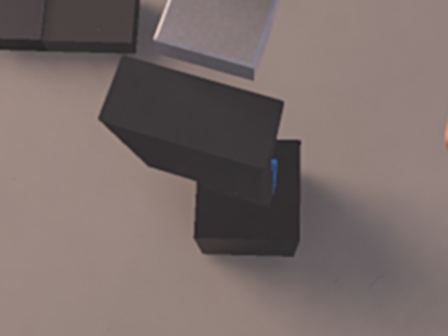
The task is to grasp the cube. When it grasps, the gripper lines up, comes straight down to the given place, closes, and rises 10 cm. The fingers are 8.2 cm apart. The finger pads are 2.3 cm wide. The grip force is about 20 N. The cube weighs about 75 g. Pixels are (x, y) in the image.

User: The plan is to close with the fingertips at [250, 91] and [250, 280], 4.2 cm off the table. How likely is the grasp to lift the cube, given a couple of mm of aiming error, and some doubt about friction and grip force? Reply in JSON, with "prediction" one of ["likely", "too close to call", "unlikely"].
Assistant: {"prediction": "too close to call"}
